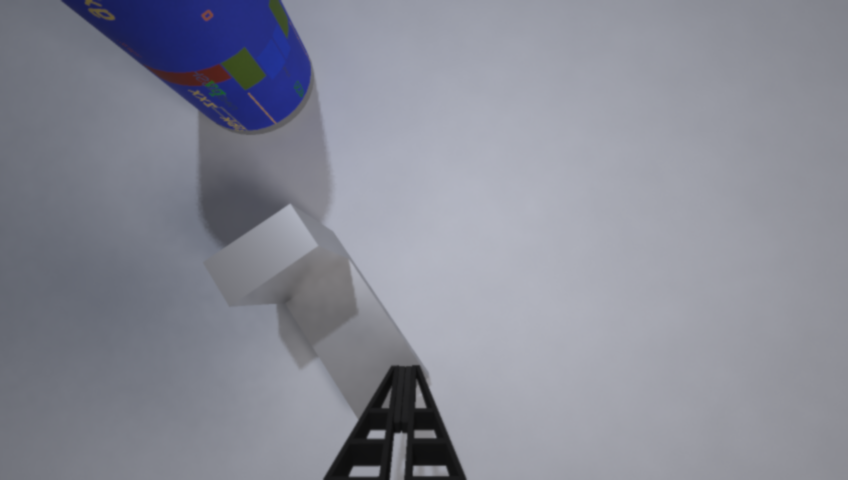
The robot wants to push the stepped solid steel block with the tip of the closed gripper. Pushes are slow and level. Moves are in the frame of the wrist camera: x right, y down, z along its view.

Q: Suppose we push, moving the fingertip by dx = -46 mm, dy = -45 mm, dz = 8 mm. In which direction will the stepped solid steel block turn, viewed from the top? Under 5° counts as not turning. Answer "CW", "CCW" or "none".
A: CCW

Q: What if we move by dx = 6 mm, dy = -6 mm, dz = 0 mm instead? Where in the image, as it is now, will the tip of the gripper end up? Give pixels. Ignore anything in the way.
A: [419, 354]
